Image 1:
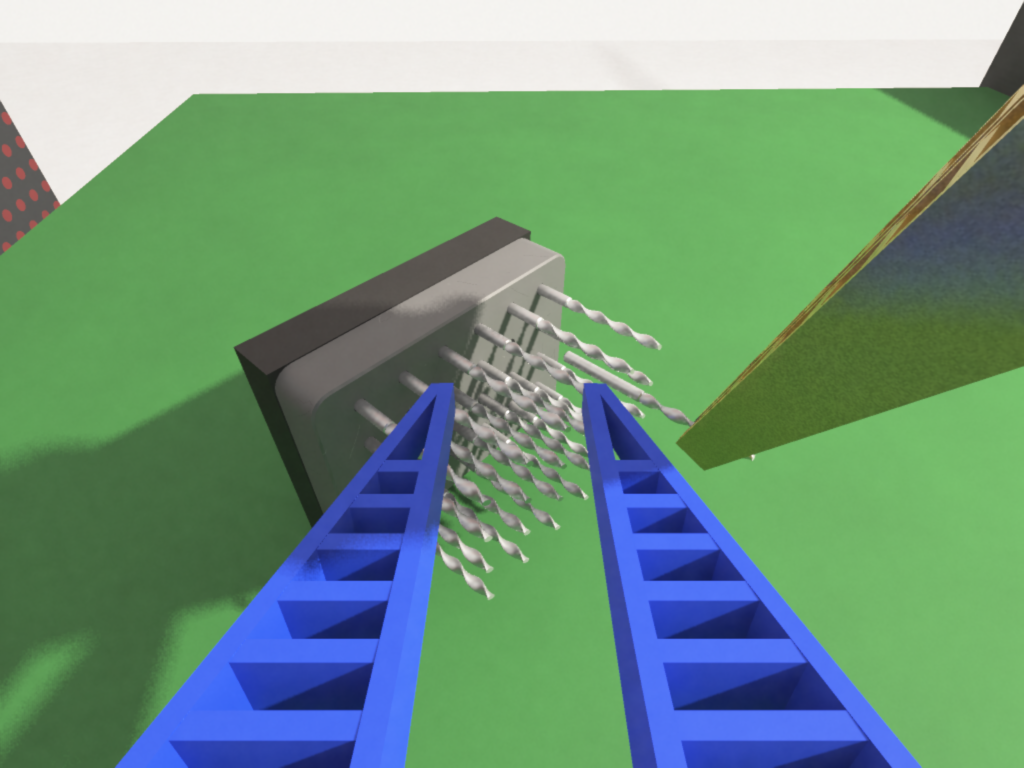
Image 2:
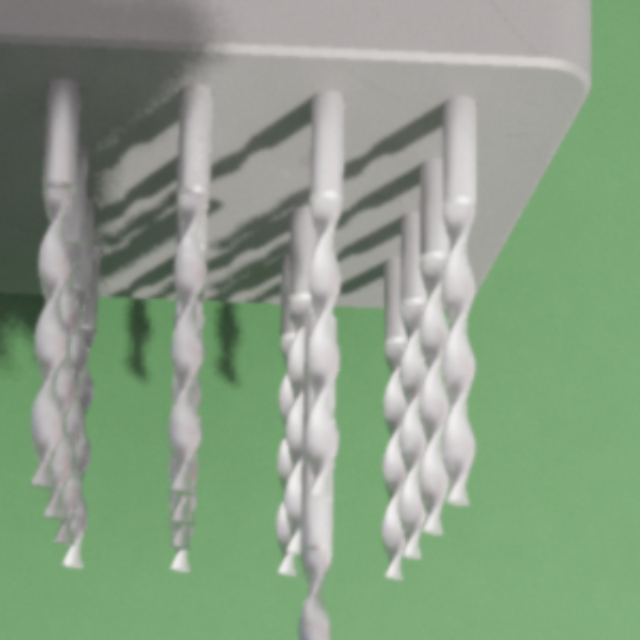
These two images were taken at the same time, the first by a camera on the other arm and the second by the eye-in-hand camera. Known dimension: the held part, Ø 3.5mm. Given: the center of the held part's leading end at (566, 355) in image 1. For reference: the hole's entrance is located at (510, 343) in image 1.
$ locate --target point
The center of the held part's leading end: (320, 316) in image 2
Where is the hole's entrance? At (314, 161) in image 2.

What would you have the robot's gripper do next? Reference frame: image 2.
Move the held part 1.0 mm left and 7.1 mm to the far side. Then push it straight in.
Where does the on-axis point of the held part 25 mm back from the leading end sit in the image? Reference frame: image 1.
(637, 394)
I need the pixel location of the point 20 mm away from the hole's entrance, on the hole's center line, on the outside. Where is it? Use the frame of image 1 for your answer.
(558, 371)
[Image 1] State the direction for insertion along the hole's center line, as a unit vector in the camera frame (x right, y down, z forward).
[-0.75, -0.46, 0.48]
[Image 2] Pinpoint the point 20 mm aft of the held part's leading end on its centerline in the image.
(316, 492)
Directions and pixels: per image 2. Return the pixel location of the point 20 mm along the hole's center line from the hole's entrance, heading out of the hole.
(311, 322)
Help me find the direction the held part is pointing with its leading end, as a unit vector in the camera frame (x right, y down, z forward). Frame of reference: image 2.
[0.03, -0.99, 0.16]
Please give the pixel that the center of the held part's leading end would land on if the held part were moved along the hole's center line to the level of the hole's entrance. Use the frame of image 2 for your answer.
(323, 131)
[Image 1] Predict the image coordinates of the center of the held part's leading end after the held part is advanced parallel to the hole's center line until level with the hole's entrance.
(511, 326)
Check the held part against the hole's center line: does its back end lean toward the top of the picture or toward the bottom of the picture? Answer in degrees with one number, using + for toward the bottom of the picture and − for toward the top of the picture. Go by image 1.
0
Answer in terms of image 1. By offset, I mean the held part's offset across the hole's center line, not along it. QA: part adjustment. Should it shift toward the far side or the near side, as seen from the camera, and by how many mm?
Far side, 5.0 mm
